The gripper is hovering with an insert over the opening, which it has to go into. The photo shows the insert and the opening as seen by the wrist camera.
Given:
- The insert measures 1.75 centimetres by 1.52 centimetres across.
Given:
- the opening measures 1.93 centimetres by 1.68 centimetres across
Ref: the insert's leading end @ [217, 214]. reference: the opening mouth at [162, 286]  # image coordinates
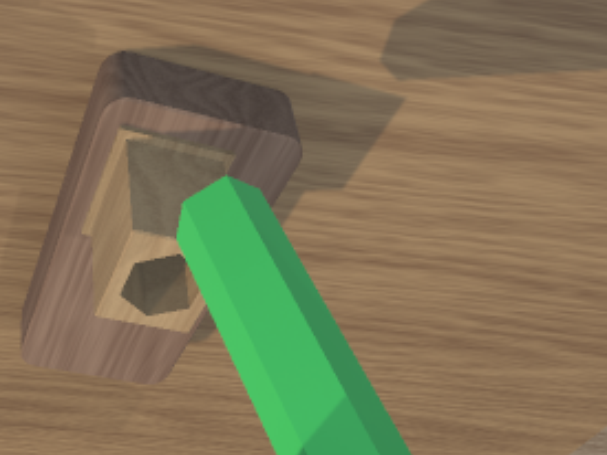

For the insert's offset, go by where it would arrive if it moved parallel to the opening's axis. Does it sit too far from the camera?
No.
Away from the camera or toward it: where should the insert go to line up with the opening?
Away from it
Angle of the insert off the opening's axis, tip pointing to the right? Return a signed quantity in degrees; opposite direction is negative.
-14
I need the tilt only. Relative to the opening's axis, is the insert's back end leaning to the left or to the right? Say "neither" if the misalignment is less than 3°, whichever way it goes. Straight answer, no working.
right
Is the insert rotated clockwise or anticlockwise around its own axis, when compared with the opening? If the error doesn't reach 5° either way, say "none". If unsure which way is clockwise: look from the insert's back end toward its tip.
anticlockwise
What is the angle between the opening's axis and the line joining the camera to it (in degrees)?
46
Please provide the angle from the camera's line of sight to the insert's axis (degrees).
47
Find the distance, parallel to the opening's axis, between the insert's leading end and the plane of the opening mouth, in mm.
3.4 mm
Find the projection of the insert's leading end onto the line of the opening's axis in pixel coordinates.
[164, 297]
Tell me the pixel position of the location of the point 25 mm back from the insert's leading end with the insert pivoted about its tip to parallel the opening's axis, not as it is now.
[231, 311]
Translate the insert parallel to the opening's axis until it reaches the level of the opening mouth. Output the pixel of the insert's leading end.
[215, 202]
